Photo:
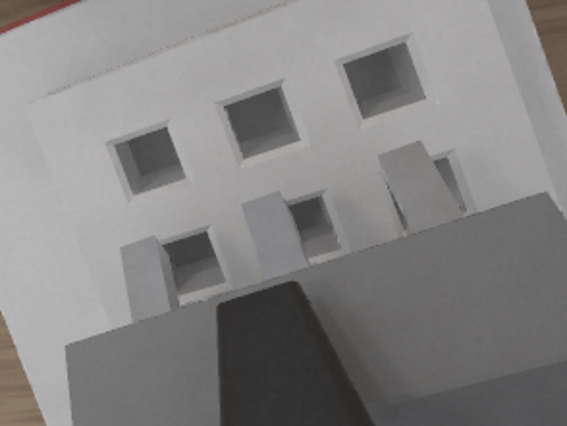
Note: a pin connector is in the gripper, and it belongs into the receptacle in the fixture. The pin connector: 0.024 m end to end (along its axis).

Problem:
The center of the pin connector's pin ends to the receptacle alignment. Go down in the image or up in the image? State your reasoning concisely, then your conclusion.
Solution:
Leading end at (285, 244), receptacle at (282, 178)
Gap along the axis ≈ 6.4 mm
Pushed straight in, it lands at (279, 227)
Its miss has a component of 48.9 px down in the image
Scale that way ≈ 9.5 px/mm
Offset = 48.9 / 9.5 = 5.1 mm
Answer: Up
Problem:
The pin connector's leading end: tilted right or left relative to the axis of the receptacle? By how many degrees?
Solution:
13 deg left
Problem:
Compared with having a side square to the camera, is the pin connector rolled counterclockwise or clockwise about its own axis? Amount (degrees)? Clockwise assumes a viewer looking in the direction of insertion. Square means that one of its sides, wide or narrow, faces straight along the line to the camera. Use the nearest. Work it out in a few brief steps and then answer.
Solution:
Across its leading end, its midline runs from (150, 289) to (437, 193)
Square to the camera, that would run from (146, 282) to (439, 201)
So it's rolled about 5° counterclockwise
Answer: 5 deg counterclockwise
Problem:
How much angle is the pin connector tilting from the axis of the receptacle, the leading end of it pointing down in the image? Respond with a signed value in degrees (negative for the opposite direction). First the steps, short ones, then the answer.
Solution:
Leading end at (285, 244)
10 mm back along its center line: (316, 333)
If it were straight, that would be at (295, 276)
The difference has a component of 62.5 px down in the image
At about 11.12 px/mm, that's 62.5 / 11.12 = 5.6 mm
Its rear end leans asin(5.6 / 10) = 34° that way, so its leading end points up in the image
Answer: -34
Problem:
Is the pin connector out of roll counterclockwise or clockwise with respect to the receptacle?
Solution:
Counterclockwise
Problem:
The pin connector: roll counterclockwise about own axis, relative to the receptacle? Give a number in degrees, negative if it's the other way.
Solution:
+4
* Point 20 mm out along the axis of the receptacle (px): (304, 228)
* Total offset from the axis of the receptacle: 5.1 mm
